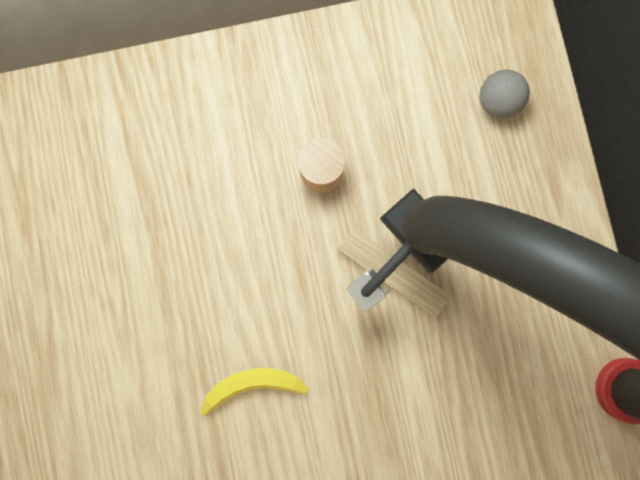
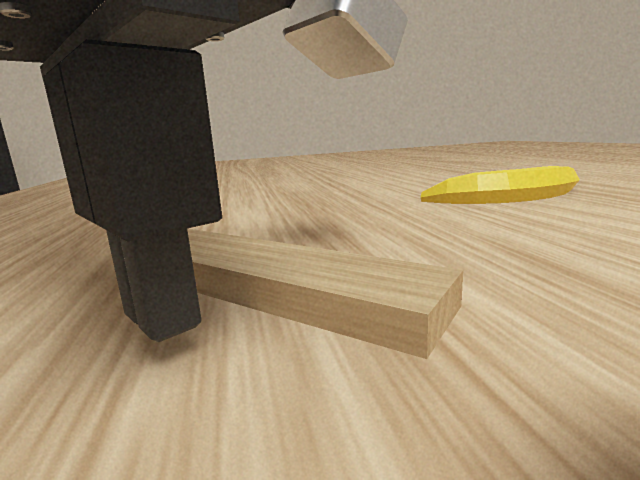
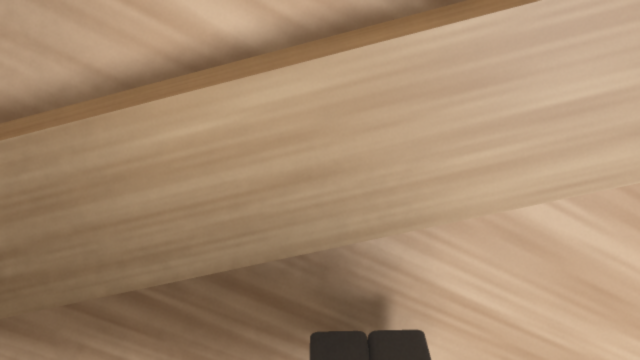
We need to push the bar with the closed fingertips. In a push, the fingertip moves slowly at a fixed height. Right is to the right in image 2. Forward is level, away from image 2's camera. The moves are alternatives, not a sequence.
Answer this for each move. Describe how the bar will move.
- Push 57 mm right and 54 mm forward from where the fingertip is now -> It slides, and turns counterclockwise by about 30° (seen from above).
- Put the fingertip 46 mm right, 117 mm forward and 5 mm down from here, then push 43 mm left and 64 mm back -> It slides, and turns counterclockwise by about 20° (seen from above).
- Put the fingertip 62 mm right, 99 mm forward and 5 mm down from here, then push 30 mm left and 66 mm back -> It slides, and turns clockwise by about 20° (seen from above).
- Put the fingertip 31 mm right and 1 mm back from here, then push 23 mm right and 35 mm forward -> It slides, and turns counterclockwise by about 20° (seen from above).
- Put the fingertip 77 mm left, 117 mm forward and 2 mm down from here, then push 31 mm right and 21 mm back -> It slides along with almost no turn.
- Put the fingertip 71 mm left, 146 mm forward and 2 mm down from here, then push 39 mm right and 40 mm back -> It slides along with almost no turn.
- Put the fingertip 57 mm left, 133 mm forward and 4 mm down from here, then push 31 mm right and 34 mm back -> It slides along with almost no turn.
